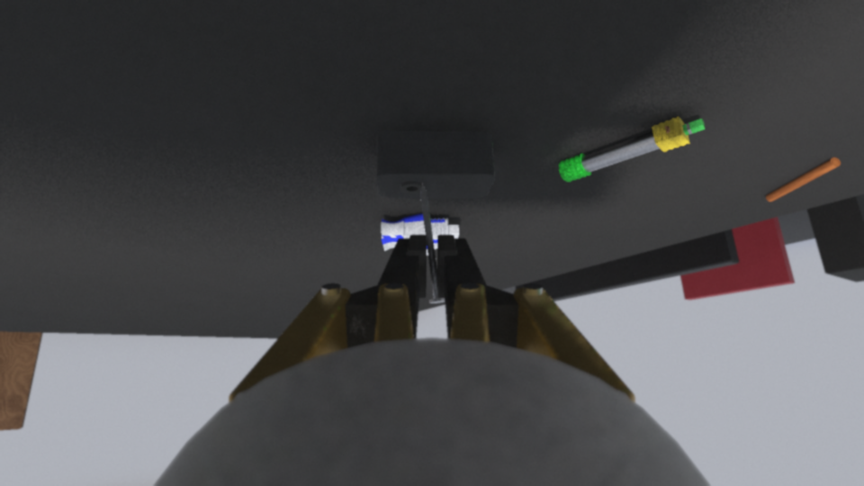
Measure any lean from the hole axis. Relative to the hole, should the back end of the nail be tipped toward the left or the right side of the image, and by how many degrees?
Toward the left side, 6 degrees
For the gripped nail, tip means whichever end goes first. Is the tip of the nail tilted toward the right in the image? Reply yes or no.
no
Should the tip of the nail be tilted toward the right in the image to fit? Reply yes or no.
yes
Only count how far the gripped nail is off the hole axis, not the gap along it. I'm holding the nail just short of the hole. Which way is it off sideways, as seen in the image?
Right.
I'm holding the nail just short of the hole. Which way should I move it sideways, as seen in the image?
Left.
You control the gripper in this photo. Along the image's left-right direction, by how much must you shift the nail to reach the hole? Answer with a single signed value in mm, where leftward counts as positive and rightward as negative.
+4.1 mm
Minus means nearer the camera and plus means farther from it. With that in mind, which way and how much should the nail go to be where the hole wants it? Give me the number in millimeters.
+9.7 mm
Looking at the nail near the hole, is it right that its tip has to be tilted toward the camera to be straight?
No
